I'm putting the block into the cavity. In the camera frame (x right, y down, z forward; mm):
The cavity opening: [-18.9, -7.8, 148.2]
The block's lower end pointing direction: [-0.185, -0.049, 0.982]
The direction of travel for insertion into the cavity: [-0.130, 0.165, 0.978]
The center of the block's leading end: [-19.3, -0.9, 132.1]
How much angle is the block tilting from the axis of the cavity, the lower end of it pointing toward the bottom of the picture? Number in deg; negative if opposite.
-12
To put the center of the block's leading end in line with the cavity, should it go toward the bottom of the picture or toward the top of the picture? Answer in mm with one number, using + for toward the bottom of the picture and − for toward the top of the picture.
-10
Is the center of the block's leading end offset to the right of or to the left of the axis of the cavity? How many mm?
2 mm left
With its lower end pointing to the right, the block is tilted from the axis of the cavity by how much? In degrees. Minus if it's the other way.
-3
